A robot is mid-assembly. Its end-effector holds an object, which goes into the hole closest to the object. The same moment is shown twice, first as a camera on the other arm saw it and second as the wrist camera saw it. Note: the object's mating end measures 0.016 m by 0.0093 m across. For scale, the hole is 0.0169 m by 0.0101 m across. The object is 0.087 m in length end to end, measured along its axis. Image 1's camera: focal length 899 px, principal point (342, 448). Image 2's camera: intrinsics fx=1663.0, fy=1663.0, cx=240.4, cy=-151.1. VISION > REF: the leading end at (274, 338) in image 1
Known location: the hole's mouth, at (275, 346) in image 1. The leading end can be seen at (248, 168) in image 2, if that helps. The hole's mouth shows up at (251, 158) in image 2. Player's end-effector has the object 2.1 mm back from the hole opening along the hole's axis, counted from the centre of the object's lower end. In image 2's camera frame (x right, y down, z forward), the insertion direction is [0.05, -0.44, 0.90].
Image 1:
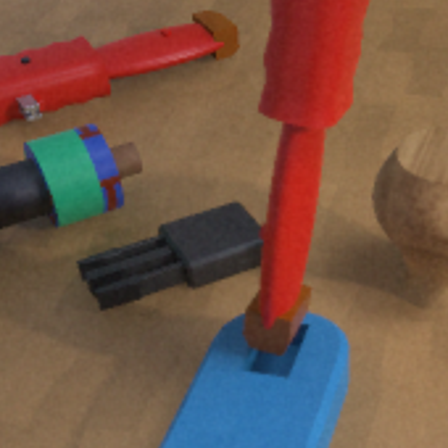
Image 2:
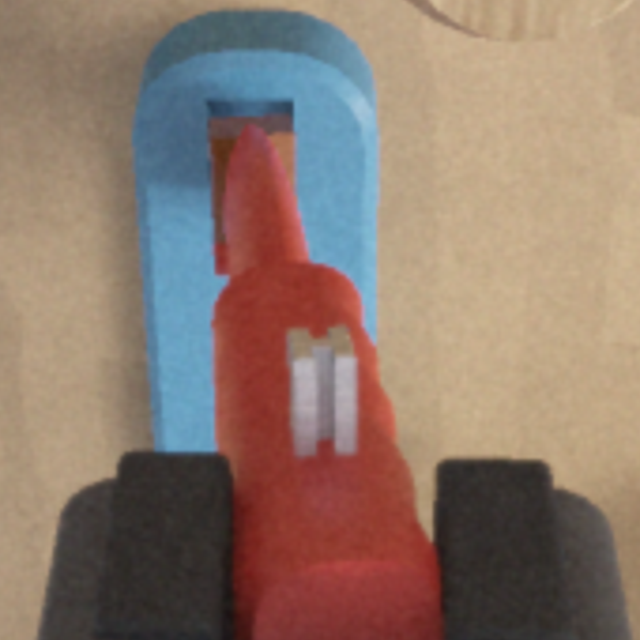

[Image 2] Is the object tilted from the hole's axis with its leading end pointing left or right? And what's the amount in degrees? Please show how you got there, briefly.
Leading end at (248, 168)
50 mm back along its center line: (292, 401)
If it were straight, that would be at (222, 509)
The difference has a component of 60.6 px right
At about 11.28 px/mm, that's 60.6 / 11.28 = 5.4 mm
Its tail end leans asin(5.4 / 50) = 6° that way, so its leading end points left
=> left, 6°
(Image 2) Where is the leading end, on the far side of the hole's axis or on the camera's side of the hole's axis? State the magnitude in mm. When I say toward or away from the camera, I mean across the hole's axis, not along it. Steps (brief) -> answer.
Image 2: leading end at (248, 168), hole at (251, 158)
Image 1: leading end at (274, 338), hole at (275, 346)
Let g be the gap along the axis, d the offset away from image 2's camera, and s the offset to the right in image 2
s ≈ -0.3 mm
In image 2 it looks 1.1 mm out along the axis: 0.6 g + 0.8 d = 1.1
In image 1 it looks 1.8 mm out along the axis: 0.75 g - 0.6 d - 0.27 s = 1.8
Solving: g = 2.1 mm, d = -0.2 mm
=> camera's side, 0.2 mm
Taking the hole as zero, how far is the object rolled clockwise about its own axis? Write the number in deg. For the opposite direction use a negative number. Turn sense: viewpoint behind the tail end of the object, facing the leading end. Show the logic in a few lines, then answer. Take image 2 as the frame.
Across its leading end, its midline runs from (218, 169) to (278, 166)
Matched to the hole, that would run from (218, 170) to (278, 166)
So it's rolled about 0°
=> 0
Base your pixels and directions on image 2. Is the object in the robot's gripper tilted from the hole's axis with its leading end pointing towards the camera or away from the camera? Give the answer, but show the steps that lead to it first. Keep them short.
Leading end at (248, 168)
50 mm back along its center line: (292, 401)
If it were straight, that would be at (222, 509)
The difference has a component of 98.0 px towards the camera
At about 8.3 px/mm, that's 98.0 / 8.3 = 11.8 mm
Its tail end leans asin(11.8 / 50) = 14° that way, so its leading end points away from the camera
=> away
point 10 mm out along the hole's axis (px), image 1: (272, 309)
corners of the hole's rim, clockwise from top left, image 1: (264, 317), (309, 324), (288, 378), (240, 370)
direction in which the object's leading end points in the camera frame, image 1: [-0.17, 0.79, 0.59]
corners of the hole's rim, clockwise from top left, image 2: (205, 99), (293, 99), (295, 216), (211, 215)
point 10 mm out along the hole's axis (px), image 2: (247, 212)
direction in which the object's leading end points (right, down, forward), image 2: [-0.07, -0.22, 0.97]
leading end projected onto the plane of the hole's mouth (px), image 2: (249, 157)
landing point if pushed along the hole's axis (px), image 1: (274, 346)
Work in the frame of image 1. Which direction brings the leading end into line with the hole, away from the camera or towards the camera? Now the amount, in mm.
towards, 0.3 mm
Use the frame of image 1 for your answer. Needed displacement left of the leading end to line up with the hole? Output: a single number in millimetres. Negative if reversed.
-0.2
